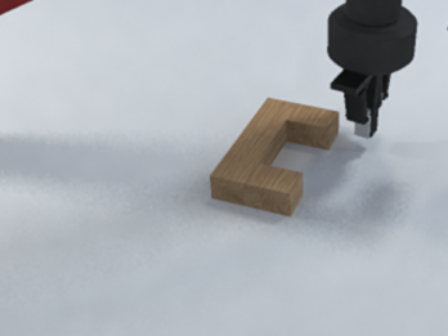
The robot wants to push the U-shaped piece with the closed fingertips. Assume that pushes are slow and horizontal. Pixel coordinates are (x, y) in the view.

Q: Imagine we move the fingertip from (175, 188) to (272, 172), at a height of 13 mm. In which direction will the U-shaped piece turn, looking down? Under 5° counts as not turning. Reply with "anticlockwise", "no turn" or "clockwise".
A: anticlockwise
